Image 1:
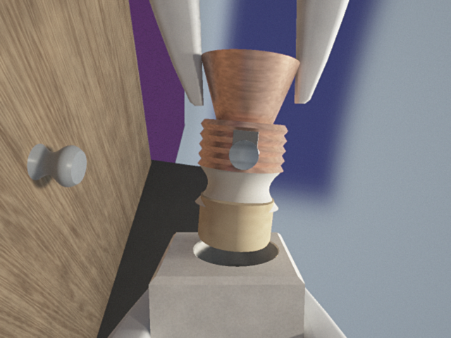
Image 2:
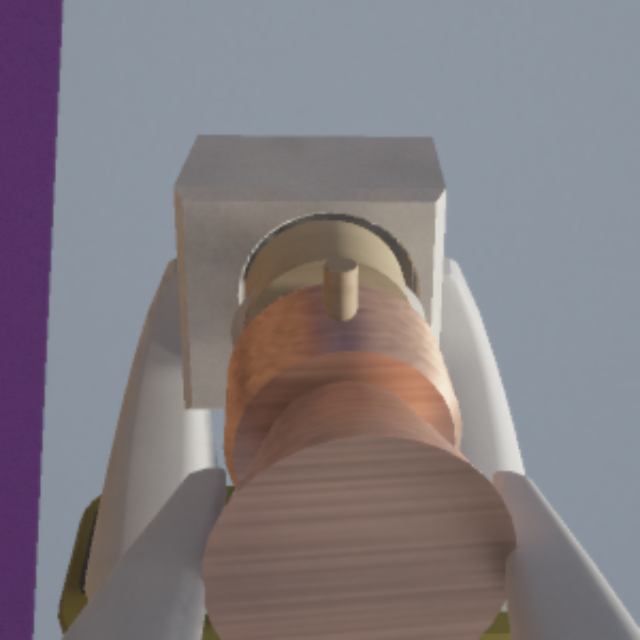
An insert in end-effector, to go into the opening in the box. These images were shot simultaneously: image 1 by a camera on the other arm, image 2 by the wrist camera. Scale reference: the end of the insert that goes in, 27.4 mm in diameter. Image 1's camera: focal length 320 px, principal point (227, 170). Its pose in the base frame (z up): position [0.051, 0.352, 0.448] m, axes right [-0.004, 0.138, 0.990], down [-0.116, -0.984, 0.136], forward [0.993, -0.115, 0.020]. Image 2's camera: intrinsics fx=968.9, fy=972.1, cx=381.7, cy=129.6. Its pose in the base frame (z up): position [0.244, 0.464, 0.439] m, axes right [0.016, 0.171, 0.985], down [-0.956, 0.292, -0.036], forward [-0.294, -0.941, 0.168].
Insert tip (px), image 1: (233, 238)
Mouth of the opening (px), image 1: (236, 248)
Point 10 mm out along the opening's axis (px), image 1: (236, 222)
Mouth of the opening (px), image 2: (329, 296)
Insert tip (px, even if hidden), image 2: (324, 289)
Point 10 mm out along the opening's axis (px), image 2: (328, 324)
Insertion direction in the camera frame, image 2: [-0.03, -0.31, 0.95]
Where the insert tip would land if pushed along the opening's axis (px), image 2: (324, 282)
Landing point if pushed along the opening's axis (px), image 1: (233, 245)

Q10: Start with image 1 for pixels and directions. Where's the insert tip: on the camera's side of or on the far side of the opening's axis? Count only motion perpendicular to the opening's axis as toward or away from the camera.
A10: Far side

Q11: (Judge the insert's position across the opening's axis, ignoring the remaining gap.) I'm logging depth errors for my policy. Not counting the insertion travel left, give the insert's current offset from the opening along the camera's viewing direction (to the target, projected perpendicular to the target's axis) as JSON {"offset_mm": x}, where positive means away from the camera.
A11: {"offset_mm": 2.7}

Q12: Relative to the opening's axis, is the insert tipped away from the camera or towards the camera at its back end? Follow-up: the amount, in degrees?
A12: 0 degrees

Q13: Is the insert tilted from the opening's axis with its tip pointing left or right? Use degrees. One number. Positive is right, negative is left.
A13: -5

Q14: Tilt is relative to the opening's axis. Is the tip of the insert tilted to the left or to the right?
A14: The tip is tilted to the left.

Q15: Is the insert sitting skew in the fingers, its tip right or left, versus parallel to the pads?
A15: Left

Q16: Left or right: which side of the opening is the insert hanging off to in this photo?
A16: left

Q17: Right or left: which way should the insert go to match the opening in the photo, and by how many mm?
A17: Right, 1.0 mm

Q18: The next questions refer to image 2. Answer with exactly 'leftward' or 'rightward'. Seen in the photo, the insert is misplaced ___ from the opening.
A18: leftward

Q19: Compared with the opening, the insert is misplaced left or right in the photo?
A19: Left

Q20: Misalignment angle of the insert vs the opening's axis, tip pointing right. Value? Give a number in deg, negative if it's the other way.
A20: -5
